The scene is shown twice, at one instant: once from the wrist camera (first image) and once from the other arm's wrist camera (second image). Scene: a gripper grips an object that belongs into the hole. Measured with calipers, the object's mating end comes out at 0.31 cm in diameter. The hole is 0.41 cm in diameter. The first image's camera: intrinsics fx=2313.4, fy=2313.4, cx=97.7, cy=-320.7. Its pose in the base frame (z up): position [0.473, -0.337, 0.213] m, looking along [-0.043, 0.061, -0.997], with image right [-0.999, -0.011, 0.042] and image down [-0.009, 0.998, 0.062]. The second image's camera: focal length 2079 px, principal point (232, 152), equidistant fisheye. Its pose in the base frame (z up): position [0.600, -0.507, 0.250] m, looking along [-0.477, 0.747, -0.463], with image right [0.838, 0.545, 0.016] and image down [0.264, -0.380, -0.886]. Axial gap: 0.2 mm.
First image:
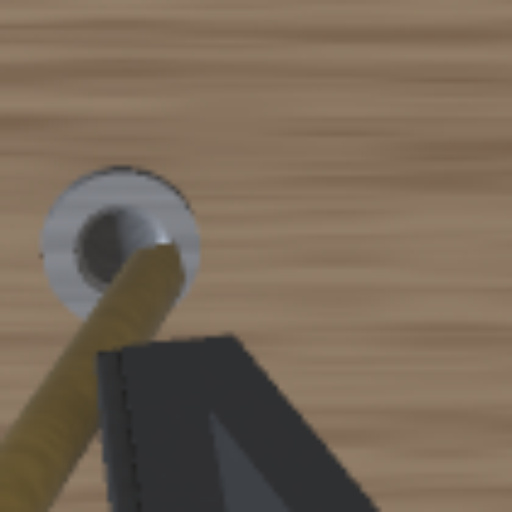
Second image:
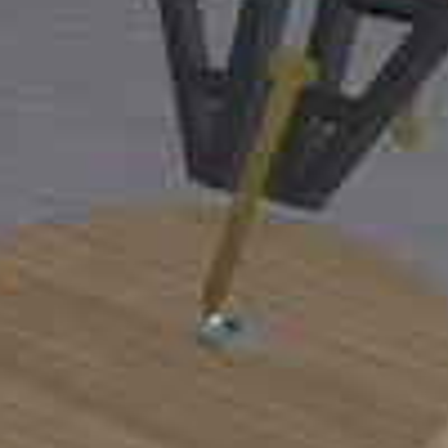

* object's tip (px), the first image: (173, 246)
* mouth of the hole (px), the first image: (121, 251)
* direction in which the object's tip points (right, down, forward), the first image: [0.24, -0.08, 0.97]
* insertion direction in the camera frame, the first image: [-0.04, -0.06, 1.00]
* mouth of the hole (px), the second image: (223, 325)
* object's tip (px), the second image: (205, 319)
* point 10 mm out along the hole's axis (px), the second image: (224, 263)
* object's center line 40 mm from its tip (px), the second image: (284, 90)
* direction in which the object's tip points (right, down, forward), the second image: [-0.26, 0.79, 0.56]
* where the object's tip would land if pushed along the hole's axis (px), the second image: (205, 320)
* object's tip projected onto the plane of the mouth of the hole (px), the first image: (173, 245)
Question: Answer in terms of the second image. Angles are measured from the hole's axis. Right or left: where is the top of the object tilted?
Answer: right
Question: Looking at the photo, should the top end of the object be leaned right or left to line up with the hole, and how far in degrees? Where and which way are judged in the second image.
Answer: Left, 14.3°
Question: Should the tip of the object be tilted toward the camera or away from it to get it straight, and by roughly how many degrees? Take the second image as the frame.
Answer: Toward the camera, 7.9°
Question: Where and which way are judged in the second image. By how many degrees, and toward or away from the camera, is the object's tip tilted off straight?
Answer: 7.9 degrees, away from the camera.
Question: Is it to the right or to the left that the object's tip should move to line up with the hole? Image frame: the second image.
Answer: right
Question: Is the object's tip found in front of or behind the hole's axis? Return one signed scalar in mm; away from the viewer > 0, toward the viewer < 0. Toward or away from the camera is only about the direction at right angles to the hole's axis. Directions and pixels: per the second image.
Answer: +1.2
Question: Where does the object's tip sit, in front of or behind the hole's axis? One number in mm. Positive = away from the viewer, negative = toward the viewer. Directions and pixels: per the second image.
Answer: +1.2
